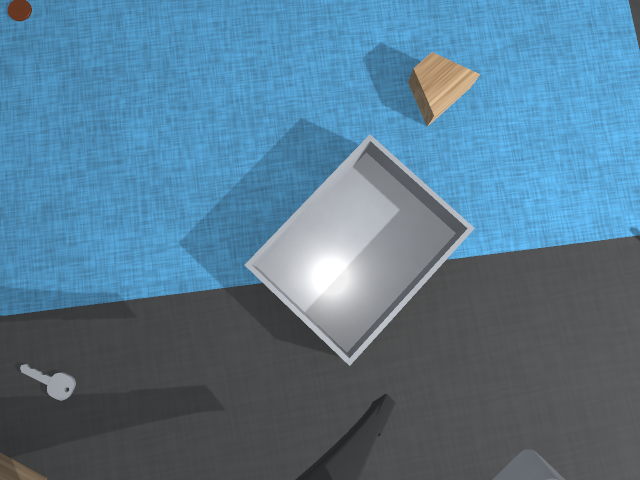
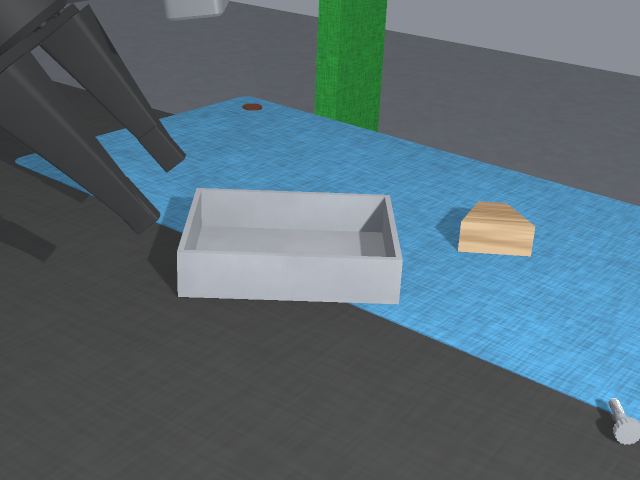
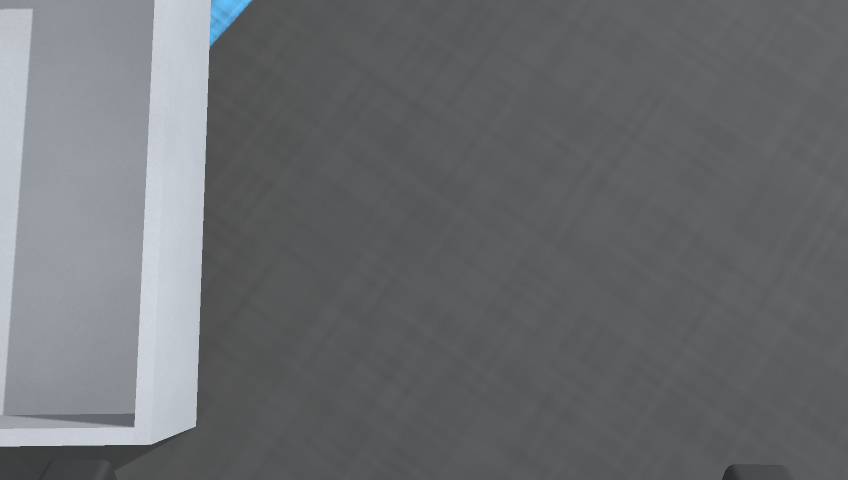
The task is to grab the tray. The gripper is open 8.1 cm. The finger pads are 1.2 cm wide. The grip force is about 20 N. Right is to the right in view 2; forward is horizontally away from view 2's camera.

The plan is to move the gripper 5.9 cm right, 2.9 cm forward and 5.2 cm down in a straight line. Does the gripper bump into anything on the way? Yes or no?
No
